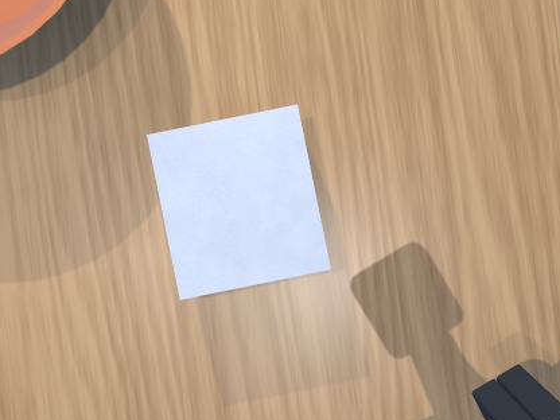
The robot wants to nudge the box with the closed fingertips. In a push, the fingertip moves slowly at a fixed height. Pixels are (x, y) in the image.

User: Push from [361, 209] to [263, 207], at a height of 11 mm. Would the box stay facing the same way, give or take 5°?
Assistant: Yes
